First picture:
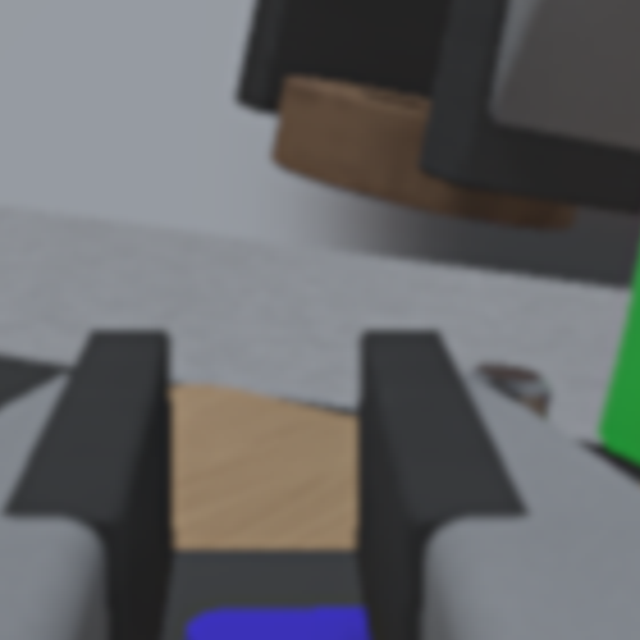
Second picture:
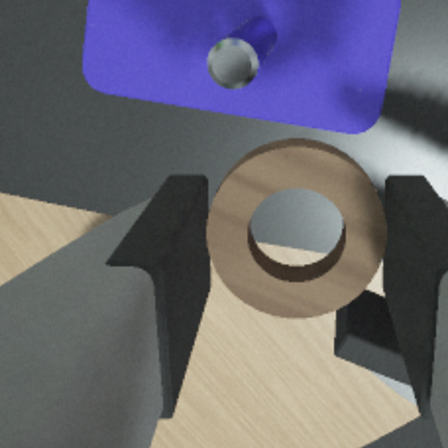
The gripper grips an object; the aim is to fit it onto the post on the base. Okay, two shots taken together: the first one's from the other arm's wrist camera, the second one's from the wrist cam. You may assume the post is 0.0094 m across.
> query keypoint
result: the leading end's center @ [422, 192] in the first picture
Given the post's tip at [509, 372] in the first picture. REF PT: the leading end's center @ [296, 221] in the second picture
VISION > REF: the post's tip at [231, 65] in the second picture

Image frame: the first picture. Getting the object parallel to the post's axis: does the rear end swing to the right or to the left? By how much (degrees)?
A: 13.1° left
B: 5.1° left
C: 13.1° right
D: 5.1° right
B

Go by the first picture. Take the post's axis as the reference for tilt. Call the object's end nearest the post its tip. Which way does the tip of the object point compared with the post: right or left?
Left

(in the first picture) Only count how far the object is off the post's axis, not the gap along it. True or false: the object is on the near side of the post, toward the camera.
True

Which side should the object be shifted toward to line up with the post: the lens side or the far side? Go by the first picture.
the far side
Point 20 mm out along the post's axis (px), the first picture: [536, 181]
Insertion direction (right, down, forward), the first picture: [-0.11, 0.98, 0.15]
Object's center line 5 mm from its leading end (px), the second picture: [296, 231]
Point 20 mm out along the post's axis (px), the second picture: [213, 85]
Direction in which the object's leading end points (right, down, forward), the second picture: [0.00, -0.17, 0.99]
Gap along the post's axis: 1.98 cm
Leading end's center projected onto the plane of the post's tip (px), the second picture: [302, 182]
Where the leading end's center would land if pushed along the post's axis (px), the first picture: [393, 412]

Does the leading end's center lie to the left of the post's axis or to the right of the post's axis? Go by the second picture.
Right

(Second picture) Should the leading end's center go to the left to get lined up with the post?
Yes

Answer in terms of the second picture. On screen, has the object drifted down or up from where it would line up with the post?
Down

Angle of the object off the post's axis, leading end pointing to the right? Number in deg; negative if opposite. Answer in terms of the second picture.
-2.9

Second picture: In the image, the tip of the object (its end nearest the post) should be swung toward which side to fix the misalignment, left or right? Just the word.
right
